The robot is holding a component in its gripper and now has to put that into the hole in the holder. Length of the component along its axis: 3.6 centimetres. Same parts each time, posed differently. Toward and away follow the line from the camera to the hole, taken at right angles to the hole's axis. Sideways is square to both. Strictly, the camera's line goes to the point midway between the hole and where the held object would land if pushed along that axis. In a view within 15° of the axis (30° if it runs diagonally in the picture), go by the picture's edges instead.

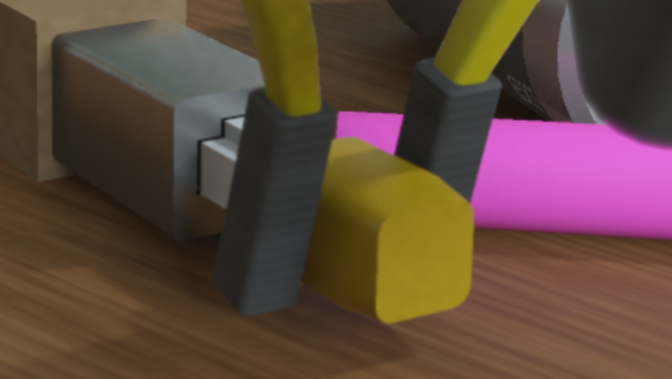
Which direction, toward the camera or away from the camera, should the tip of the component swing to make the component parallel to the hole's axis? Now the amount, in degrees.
0°
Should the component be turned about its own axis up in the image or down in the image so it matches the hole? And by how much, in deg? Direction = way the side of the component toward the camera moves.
0°
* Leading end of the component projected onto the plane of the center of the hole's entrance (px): (239, 159)

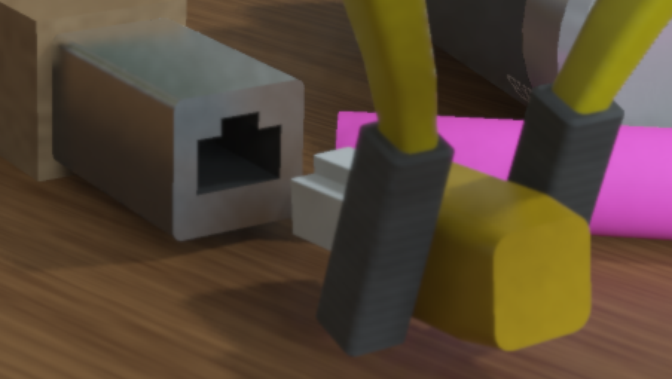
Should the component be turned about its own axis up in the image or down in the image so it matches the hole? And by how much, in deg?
Up, 2°
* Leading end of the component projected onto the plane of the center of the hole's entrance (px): (262, 158)

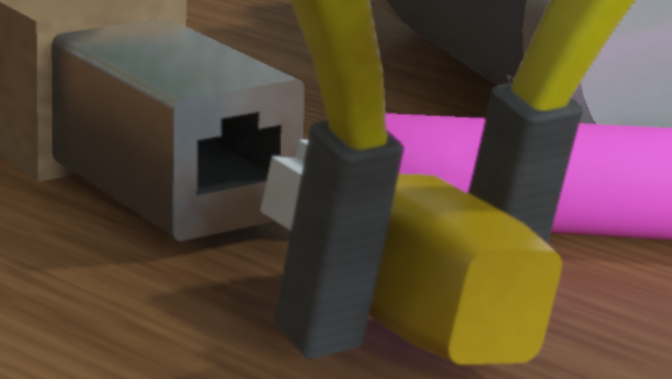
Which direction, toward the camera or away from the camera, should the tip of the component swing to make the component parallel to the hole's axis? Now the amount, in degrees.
Away, 1°
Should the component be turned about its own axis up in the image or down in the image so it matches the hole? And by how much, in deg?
Down, 12°
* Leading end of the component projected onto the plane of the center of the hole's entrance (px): (249, 153)

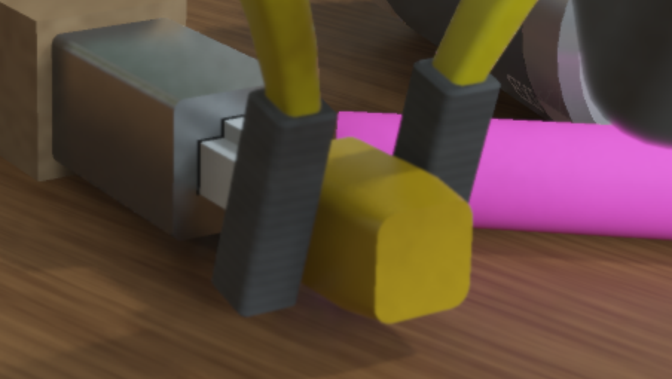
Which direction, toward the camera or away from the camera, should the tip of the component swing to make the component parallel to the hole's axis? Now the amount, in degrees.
0°
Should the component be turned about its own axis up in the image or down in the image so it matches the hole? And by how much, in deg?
0°
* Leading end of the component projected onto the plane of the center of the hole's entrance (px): (239, 159)

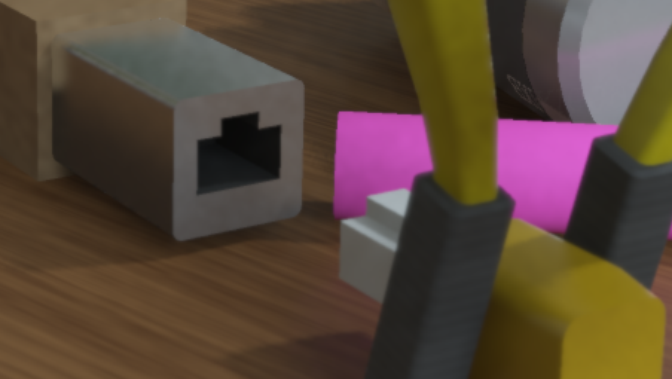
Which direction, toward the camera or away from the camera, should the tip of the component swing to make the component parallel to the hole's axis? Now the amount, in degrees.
0°
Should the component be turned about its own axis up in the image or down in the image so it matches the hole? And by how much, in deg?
0°
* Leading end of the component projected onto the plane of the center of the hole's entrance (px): (239, 159)

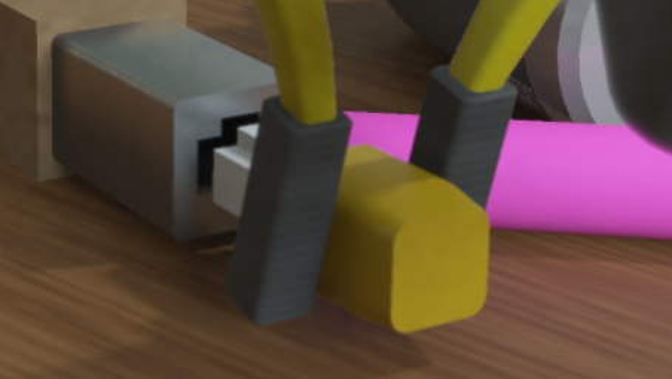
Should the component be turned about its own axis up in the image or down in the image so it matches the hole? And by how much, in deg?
0°
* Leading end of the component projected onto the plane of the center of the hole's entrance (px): (240, 160)
